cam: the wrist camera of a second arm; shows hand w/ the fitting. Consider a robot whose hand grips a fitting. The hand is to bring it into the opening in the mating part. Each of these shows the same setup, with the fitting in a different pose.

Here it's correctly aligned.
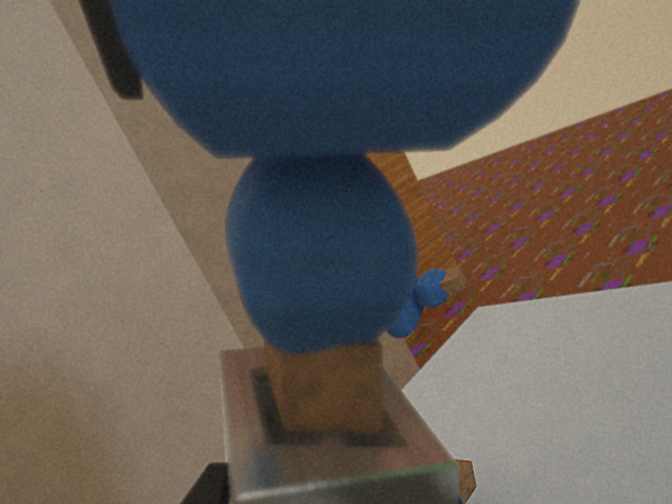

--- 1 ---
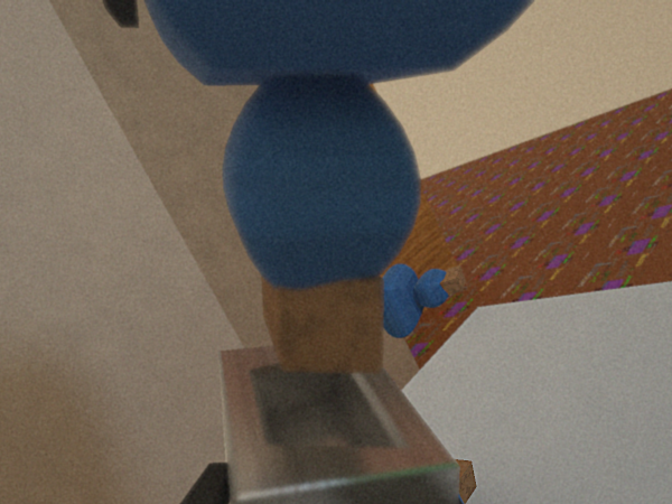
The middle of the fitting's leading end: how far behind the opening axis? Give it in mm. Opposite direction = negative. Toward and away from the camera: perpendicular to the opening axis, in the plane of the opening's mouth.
0.0

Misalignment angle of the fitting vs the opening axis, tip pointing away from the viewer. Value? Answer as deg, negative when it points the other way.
0.0

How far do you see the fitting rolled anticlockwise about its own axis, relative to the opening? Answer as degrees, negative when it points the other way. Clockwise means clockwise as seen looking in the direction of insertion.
0.0

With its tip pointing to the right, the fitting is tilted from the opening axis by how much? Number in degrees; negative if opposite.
-0.3

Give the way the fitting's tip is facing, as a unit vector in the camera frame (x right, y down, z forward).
[0.01, 0.97, 0.26]

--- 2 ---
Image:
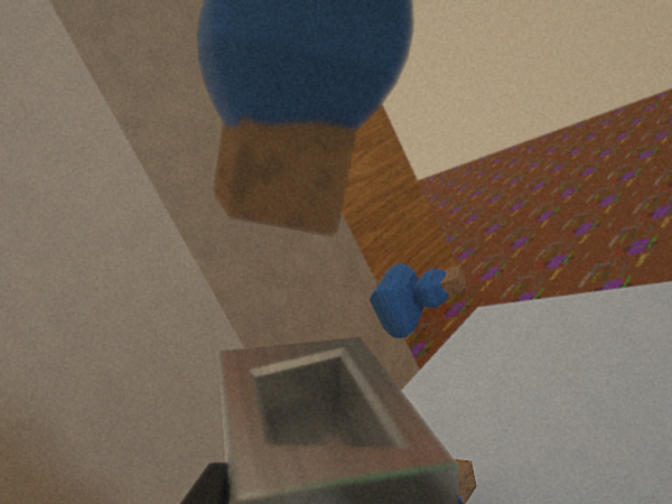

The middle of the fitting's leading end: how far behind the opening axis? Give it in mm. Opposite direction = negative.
-1.1

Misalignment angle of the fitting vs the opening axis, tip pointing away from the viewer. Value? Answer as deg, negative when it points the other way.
-2.0

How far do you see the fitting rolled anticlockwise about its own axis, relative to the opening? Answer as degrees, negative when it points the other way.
+3.0

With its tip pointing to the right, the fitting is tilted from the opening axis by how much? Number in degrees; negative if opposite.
-11.4

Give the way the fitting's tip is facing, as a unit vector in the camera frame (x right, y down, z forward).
[-0.18, 0.96, 0.21]

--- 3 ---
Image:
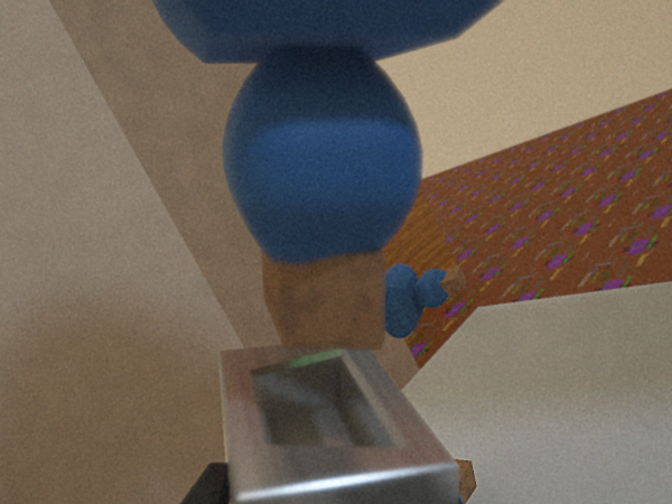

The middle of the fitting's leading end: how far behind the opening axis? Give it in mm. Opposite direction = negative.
0.0

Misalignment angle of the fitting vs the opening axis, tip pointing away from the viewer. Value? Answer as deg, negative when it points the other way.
-0.1

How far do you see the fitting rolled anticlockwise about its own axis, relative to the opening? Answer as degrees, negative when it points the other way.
0.0

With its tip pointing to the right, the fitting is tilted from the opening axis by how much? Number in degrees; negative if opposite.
-0.2

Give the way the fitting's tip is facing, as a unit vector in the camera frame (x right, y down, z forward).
[0.02, 0.97, 0.26]

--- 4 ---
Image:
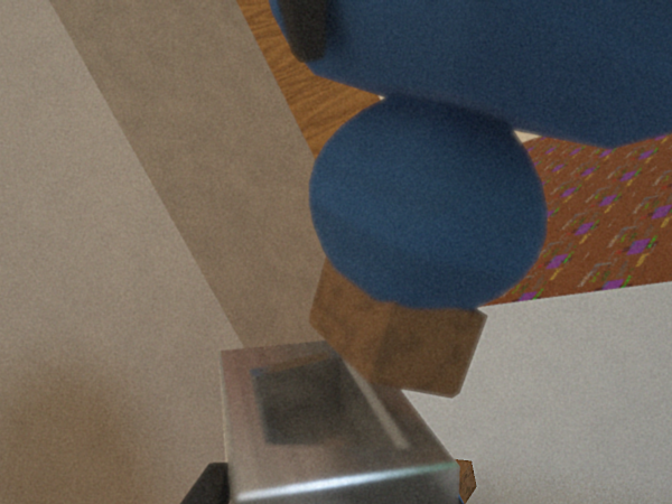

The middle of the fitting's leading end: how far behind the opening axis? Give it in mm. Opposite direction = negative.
+1.3

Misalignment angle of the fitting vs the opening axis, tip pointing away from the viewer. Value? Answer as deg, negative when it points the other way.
-1.3

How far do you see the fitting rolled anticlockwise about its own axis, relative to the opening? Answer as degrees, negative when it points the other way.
+13.8

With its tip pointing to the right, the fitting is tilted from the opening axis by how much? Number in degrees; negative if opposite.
-16.5

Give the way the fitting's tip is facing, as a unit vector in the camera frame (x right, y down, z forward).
[-0.27, 0.93, 0.24]
